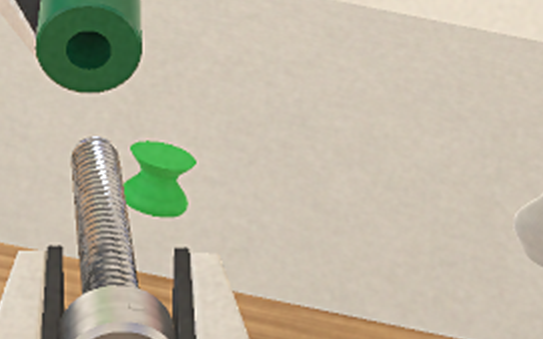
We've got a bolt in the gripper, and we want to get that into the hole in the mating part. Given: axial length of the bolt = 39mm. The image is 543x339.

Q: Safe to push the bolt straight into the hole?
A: Not yet. Swing the bolt's back end 4° left and 6° farther from the camera, pivoting on its tip. Shift the bolt 1.3 mm left. Then guide it straight in.
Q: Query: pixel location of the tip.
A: [94, 156]
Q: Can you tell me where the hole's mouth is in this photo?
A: [88, 50]
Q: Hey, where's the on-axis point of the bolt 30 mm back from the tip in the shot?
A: [113, 315]
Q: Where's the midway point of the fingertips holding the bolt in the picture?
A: [118, 280]
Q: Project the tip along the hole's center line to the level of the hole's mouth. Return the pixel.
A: [98, 50]
